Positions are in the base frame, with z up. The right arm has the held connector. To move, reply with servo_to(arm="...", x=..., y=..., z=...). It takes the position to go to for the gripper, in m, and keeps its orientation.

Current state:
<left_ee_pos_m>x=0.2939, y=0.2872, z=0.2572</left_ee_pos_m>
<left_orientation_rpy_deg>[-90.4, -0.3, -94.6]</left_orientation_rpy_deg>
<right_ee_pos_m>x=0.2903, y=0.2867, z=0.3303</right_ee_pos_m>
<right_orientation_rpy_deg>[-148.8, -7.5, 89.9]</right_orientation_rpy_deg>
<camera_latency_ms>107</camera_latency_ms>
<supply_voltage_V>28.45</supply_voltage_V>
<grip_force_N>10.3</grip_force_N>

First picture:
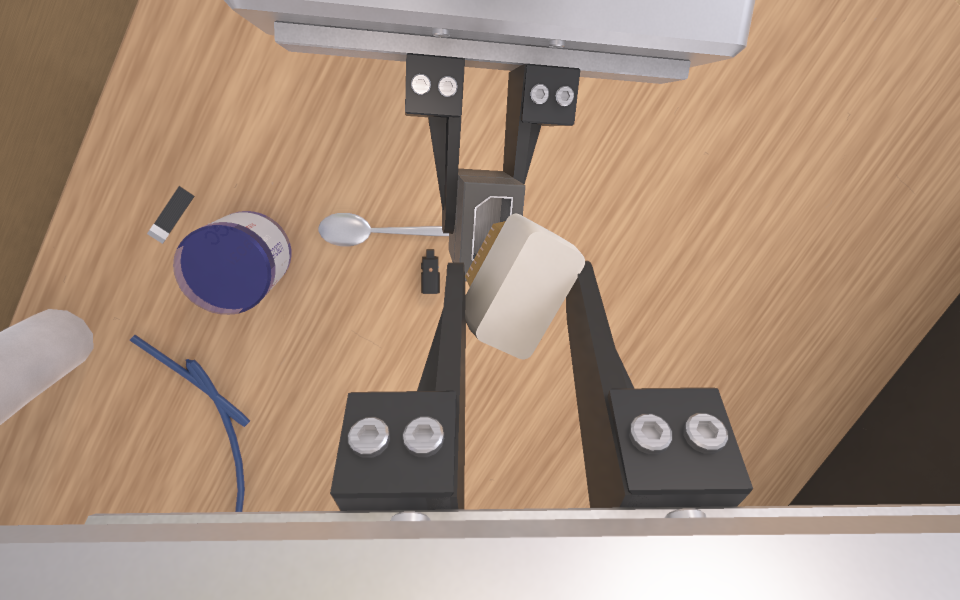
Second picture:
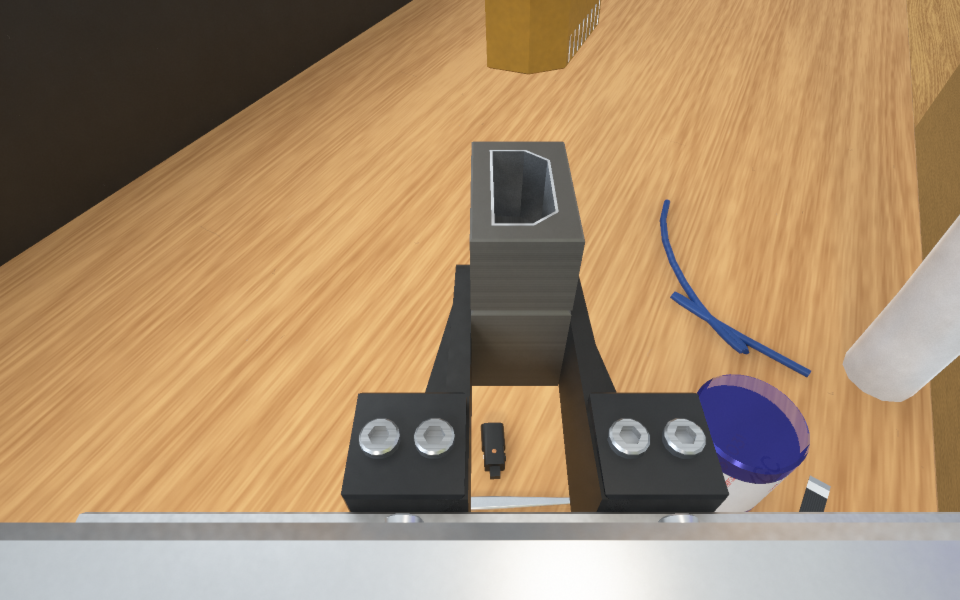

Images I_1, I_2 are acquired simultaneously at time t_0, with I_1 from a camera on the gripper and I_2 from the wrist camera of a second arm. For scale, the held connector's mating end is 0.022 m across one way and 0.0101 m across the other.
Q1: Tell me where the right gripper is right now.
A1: x=0.2903, y=0.2867, z=0.3303
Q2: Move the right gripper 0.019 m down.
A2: servo_to(arm="right", x=0.2903, y=0.2867, z=0.3113)
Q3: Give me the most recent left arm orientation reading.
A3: [-90.4, -0.3, -94.6]
